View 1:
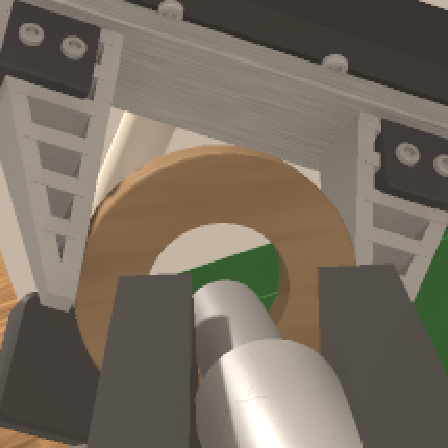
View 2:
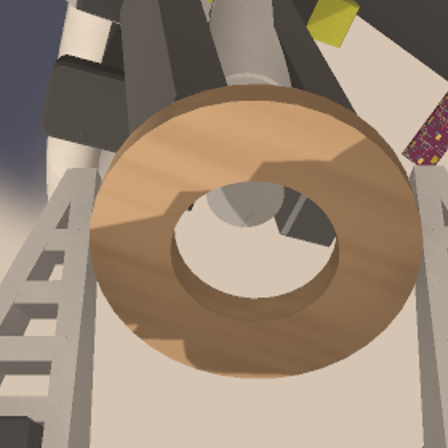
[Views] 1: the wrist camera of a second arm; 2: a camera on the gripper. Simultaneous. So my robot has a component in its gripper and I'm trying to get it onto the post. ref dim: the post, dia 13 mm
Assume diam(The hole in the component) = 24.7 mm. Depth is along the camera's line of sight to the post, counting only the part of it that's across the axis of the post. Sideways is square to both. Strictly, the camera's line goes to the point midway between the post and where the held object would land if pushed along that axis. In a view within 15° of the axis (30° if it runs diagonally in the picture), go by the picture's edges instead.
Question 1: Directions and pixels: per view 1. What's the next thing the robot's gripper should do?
It's lined up and straight, so push it straight on.
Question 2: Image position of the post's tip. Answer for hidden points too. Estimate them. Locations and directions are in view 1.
(223, 318)
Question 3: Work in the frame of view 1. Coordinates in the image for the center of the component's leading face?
(217, 292)
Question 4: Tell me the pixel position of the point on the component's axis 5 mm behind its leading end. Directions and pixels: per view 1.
(211, 281)
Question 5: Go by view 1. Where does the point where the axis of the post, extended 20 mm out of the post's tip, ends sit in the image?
(200, 273)
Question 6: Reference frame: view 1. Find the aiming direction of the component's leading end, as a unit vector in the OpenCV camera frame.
[0.09, 0.26, -0.96]
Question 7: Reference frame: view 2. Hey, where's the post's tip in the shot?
(245, 194)
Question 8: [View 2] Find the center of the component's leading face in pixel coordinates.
(255, 233)
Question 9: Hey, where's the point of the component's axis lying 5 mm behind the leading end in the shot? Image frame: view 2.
(254, 251)
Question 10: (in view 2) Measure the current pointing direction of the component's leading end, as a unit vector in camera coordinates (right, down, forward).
[0.04, -0.54, 0.84]
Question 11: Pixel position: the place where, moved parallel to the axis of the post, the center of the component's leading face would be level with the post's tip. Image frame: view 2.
(255, 194)
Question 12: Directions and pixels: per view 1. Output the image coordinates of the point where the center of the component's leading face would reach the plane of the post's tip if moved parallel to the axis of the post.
(232, 321)
